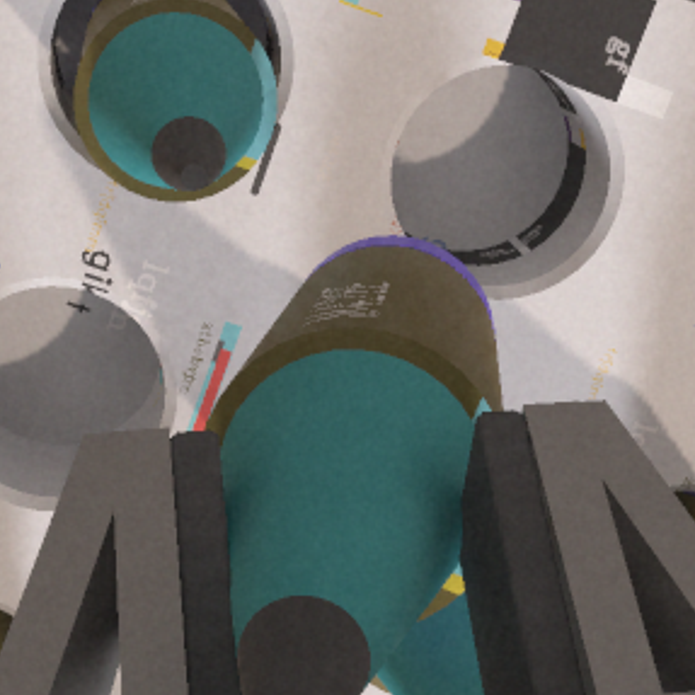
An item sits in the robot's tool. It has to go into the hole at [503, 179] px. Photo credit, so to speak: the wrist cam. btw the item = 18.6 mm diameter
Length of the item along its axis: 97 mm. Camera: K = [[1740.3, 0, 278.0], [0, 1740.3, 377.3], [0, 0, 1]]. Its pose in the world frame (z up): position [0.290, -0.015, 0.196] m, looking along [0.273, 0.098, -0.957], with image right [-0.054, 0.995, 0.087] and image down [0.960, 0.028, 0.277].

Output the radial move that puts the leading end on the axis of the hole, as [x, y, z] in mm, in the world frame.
[-7.7, 18.9, 0.0]

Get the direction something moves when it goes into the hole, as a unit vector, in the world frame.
[0.00, 0.00, -1.00]

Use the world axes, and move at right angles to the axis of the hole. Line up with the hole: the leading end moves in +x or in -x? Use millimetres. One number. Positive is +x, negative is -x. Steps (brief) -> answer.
Move right ≈ 19.3 mm, along [-0.05, 1.00, 0.00]
Move down in the image ≈ -6.6 mm, along [1.00, 0.05, 0.00]
x: 19.3 × -0.05 + -6.6 × 1.0 = -7.6 mm
Final answer: -7.6

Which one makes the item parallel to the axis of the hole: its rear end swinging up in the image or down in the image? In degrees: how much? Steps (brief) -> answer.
Leading end at x=391, y=336
50 mm back along its center line: x=357, y=460
If it were straight, that would be at x=509, y=539
The difference has a component of 76.9 px up in the image
At about 15.08 px/mm, that's 76.9 / 15.08 = 5.1 mm
Its rear end leans asin(5.1 / 50) = 6° that way, so its leading end points down in the image
Final answer: down, 6°

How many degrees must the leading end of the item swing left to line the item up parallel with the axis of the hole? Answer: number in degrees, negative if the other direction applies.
+11

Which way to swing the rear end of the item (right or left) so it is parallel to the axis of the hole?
right

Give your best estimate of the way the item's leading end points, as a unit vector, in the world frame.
[0.09, 0.20, -0.98]

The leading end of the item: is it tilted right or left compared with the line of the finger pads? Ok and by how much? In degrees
right, 11°

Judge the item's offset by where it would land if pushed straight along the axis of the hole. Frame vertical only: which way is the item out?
Toward the bottom

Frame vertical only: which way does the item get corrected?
Toward the top

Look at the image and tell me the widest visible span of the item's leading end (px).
183 px

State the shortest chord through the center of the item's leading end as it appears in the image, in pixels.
179 px

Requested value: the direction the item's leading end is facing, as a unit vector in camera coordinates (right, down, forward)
[0.11, -0.18, 0.98]

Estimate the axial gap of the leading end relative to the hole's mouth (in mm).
43.6 mm

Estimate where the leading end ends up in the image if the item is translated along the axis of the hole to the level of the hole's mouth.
x=334, y=239
